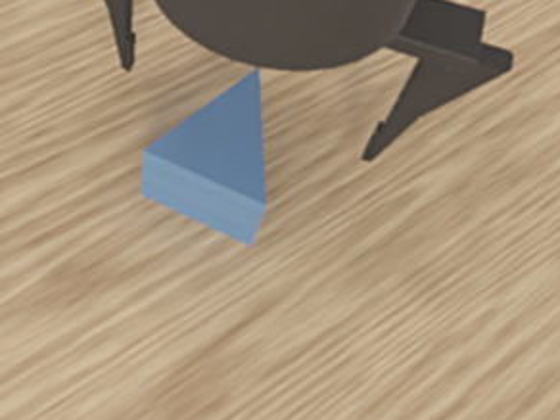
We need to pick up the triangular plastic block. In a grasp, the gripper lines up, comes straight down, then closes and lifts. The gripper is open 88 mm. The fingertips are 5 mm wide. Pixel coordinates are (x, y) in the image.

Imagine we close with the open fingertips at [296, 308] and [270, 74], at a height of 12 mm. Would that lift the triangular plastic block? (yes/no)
no
